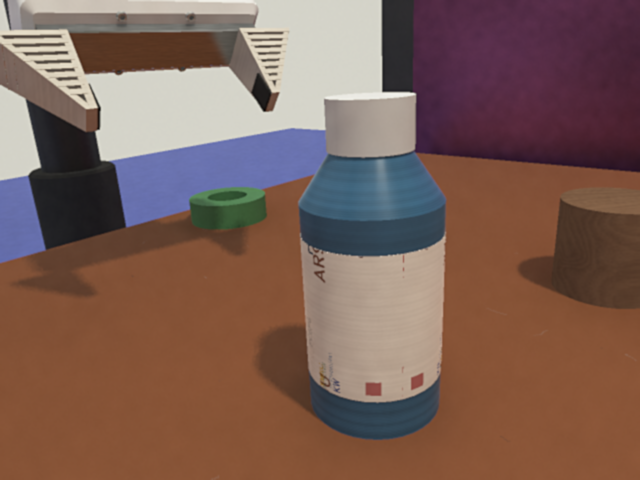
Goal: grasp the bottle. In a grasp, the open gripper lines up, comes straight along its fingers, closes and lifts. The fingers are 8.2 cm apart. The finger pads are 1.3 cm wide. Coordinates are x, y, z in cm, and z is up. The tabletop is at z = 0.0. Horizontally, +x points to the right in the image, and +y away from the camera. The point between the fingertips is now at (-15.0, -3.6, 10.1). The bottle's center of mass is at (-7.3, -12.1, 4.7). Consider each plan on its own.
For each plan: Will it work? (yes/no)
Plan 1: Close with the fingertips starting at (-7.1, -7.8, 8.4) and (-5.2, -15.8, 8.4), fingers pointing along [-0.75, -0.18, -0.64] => no
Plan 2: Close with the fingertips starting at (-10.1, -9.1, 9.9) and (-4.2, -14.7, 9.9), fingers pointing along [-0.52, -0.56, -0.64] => yes
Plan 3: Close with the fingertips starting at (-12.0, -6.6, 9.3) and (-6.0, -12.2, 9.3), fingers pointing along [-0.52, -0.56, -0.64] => no
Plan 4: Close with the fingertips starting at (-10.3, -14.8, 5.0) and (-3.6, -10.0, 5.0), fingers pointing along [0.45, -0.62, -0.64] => yes
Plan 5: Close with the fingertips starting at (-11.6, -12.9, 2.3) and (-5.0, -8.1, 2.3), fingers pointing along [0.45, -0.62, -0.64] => no
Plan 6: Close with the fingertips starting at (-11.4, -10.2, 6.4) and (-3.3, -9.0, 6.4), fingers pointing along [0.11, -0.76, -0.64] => no
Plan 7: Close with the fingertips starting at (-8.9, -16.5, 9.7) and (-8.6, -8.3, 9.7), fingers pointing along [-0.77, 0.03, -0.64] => yes
